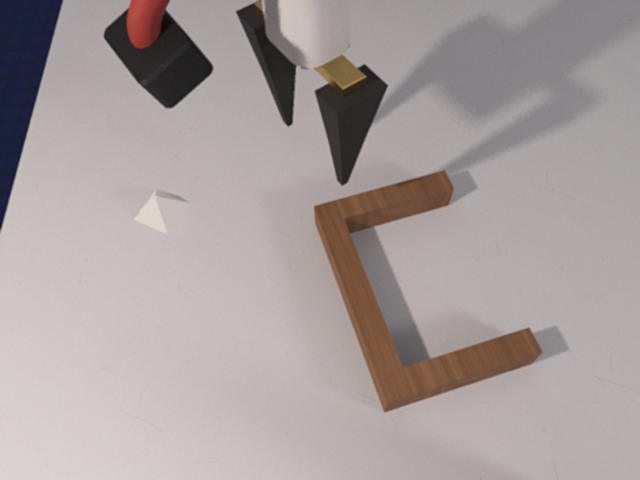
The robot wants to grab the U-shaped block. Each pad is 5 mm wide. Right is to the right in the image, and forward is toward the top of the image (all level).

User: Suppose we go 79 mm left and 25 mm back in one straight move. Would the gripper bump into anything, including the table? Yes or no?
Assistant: No
